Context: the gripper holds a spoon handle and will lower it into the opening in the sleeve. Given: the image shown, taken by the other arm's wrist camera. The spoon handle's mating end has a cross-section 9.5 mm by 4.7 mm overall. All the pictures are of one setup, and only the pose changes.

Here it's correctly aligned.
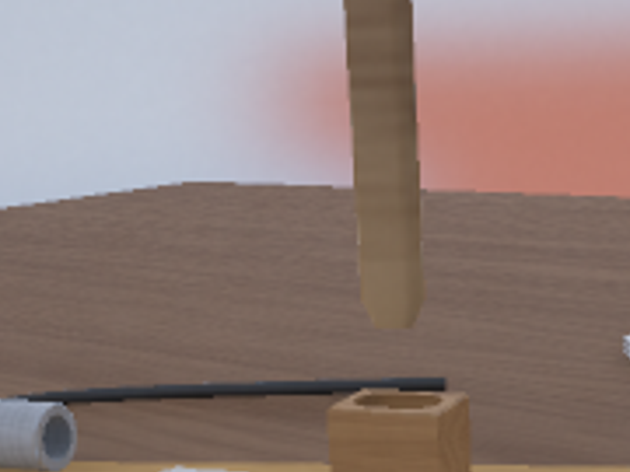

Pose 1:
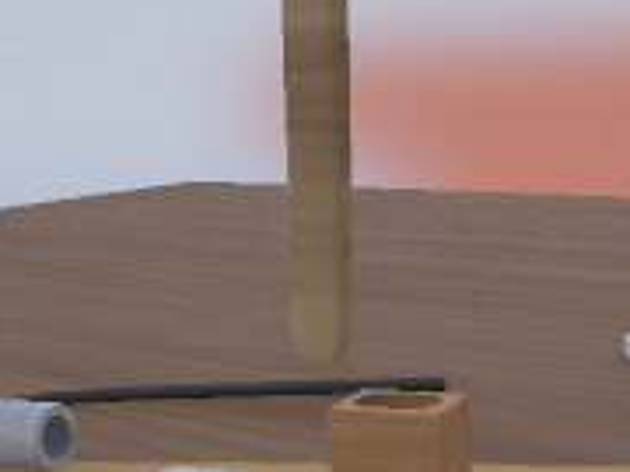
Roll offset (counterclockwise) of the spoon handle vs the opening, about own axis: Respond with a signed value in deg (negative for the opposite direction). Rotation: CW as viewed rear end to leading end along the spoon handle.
0
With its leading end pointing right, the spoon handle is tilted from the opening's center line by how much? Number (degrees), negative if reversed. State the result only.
-2
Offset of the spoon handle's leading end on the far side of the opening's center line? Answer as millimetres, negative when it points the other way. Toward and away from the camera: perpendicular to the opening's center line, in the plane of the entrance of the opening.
+4.8
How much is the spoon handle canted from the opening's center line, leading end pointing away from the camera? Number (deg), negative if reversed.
+1

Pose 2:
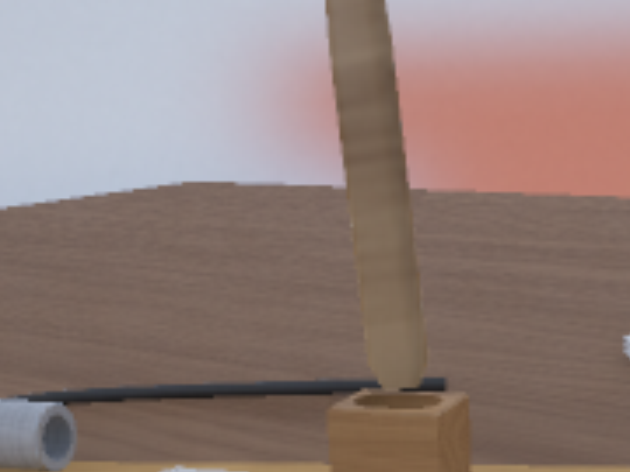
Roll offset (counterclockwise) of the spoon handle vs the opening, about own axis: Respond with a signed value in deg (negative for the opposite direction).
0
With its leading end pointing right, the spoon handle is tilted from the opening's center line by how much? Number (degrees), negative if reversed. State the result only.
+4
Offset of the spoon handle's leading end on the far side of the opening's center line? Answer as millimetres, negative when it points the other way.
+4.4
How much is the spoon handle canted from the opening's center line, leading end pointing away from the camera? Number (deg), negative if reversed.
-9

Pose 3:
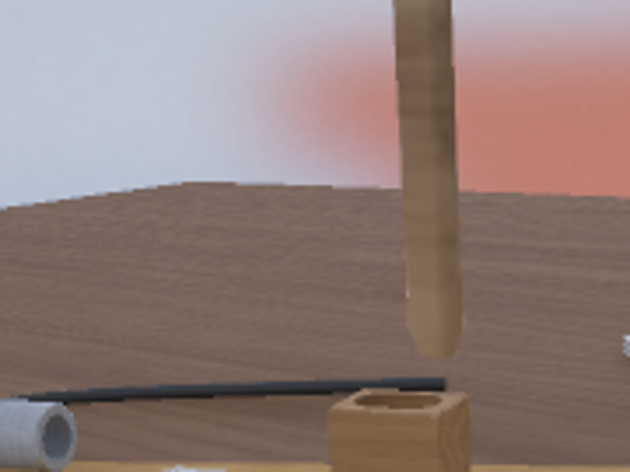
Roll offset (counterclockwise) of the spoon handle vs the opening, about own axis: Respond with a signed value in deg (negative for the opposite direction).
-29
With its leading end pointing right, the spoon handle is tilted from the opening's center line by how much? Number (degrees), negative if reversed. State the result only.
0
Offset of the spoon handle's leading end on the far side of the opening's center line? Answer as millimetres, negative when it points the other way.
-2.6
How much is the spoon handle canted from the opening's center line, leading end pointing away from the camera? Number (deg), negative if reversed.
0

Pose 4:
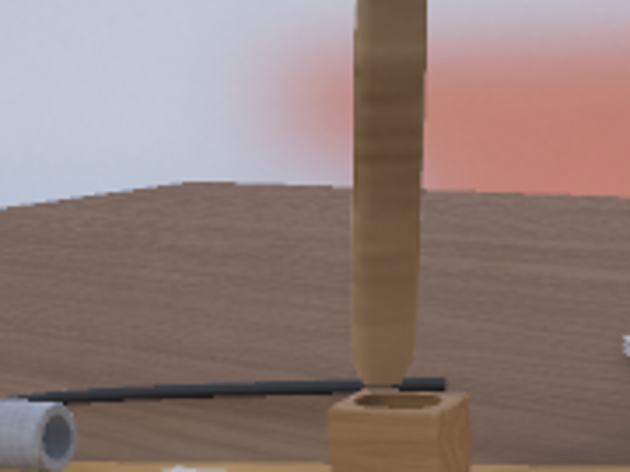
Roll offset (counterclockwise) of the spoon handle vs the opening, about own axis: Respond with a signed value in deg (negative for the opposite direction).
+38
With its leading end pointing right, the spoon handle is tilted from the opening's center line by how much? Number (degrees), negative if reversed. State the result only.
-4
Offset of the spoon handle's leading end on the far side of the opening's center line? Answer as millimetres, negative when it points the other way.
+0.8
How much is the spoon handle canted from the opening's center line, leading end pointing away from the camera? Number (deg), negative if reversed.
+11
